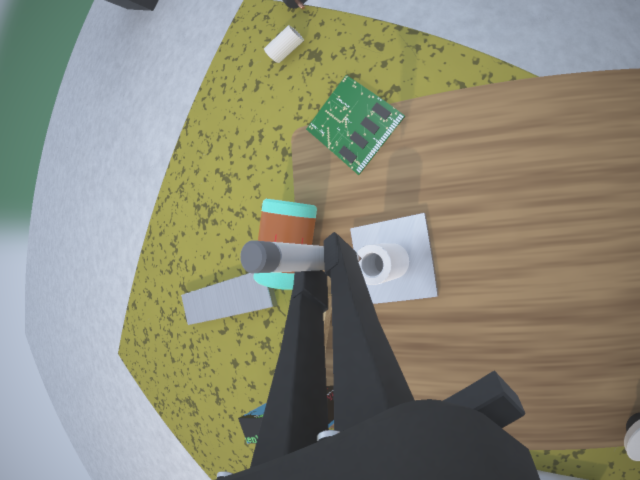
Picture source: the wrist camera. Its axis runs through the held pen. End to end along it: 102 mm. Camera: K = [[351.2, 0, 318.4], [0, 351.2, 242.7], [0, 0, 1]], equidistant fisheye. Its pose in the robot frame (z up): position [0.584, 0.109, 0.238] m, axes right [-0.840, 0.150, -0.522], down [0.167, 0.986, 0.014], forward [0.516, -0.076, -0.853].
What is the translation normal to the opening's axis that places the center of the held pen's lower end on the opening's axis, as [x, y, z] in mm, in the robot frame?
[-2.3, 4.6, 0.0]

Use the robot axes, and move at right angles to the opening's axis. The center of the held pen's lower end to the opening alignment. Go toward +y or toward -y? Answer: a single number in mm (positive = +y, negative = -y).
+4.6

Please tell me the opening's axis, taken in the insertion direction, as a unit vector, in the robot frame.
[0.00, 0.00, -1.00]

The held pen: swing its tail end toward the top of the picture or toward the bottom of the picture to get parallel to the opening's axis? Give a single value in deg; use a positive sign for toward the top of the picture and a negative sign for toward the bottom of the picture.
-3

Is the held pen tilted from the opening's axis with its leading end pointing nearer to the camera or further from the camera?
Further

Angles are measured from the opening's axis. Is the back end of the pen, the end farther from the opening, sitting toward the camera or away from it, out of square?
Toward the camera
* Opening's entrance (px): [371, 264]
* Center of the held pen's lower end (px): [360, 258]
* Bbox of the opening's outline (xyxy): [360, 252, 382, 276]
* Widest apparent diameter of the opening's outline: 24 px
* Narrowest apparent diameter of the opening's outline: 22 px
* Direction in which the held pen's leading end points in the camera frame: [0.46, 0.04, 0.89]
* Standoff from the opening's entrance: 8.9 mm
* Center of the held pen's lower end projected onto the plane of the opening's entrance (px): [367, 257]
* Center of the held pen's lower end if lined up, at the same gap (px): [365, 265]
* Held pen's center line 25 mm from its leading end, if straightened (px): [341, 261]
